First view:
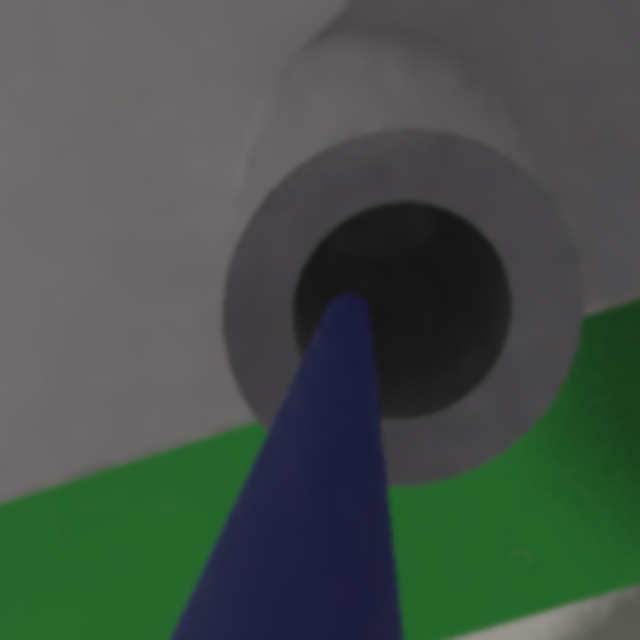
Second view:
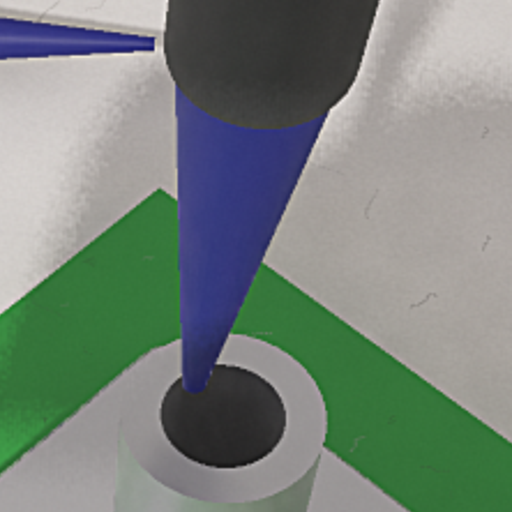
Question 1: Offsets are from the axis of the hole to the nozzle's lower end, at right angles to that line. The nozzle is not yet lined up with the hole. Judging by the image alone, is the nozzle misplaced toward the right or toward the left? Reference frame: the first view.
Toward the left
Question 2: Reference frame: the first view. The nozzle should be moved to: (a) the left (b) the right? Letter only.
b
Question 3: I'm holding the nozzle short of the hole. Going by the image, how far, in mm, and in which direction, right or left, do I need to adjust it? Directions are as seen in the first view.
3.2 mm, right
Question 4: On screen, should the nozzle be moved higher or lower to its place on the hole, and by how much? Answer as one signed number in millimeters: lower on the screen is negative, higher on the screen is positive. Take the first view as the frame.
-1.0 mm
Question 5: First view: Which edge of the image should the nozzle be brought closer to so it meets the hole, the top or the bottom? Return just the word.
bottom
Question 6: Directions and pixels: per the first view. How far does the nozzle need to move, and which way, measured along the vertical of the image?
1.0 mm toward the bottom
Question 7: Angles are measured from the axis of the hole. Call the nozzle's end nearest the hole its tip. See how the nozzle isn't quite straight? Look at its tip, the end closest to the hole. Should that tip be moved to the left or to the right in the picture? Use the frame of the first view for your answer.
Left
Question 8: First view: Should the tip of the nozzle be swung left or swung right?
It should be swung left.
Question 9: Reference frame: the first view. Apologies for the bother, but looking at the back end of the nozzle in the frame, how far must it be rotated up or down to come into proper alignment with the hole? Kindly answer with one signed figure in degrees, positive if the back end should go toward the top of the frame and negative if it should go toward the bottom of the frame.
+9°
